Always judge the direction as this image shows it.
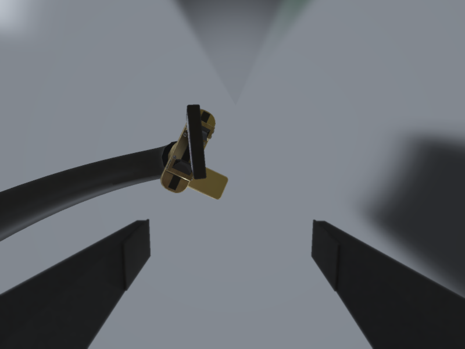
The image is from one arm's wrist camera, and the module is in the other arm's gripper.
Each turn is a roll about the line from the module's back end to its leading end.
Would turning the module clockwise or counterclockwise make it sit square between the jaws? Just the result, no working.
Clockwise
